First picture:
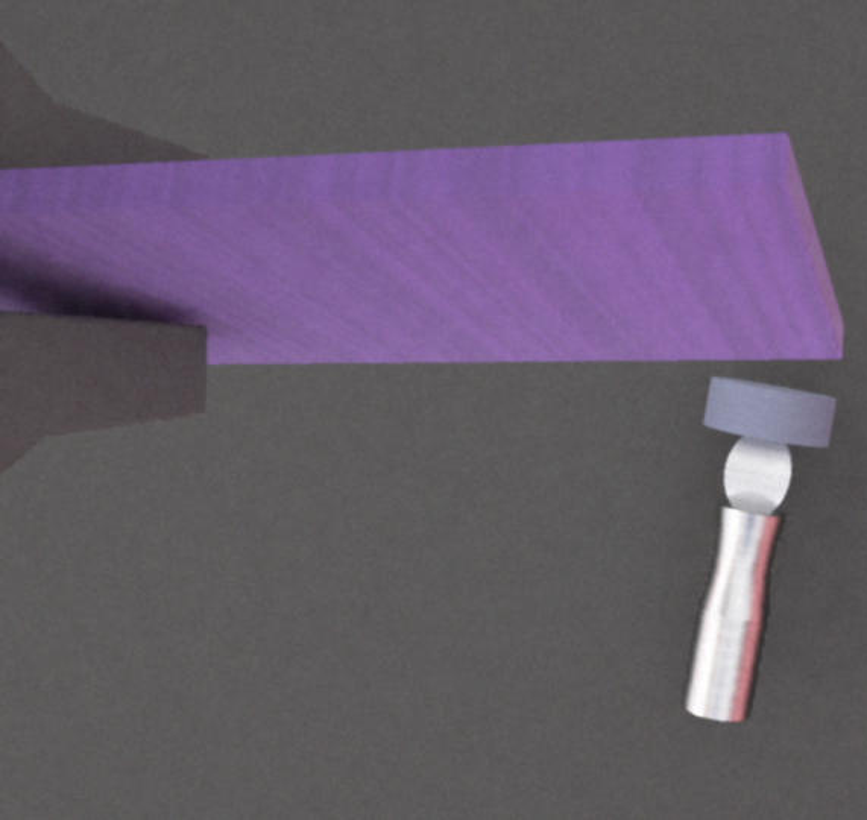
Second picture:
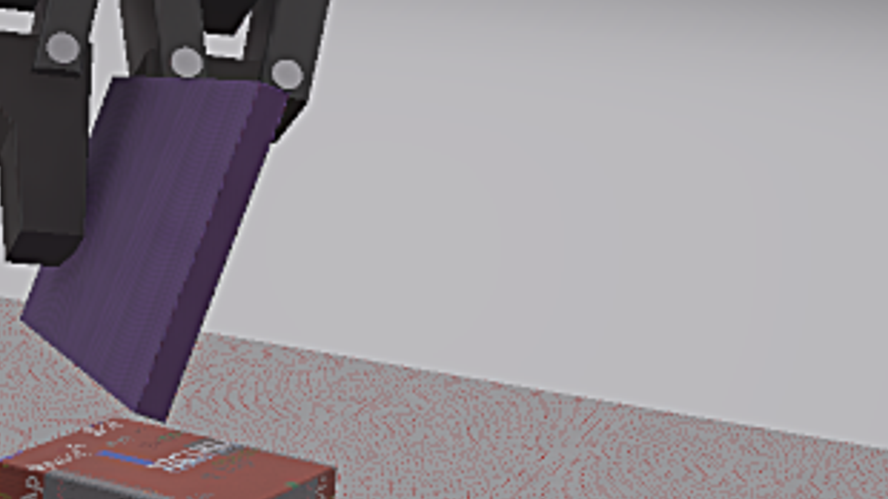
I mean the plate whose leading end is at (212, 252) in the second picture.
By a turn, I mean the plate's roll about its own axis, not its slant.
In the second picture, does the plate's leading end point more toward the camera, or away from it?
Toward
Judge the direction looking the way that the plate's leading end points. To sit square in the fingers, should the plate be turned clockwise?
Yes
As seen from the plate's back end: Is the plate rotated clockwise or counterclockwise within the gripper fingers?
Counterclockwise
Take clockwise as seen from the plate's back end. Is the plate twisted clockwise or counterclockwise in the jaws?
Counterclockwise
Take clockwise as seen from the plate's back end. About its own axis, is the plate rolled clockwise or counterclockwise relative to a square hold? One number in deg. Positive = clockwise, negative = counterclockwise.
-15
